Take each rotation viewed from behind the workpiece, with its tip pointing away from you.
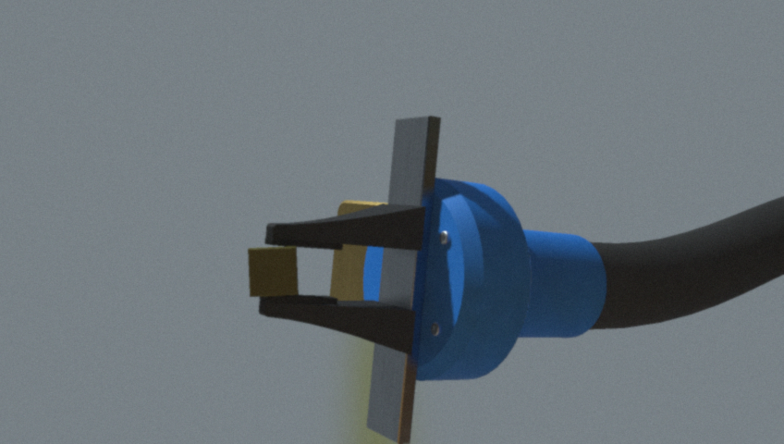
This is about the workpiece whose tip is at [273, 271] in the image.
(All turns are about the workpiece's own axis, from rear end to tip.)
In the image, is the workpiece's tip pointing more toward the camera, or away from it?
Toward
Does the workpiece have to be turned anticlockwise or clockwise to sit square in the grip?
Anticlockwise
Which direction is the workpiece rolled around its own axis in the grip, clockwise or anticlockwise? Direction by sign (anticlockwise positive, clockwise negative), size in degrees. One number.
-8
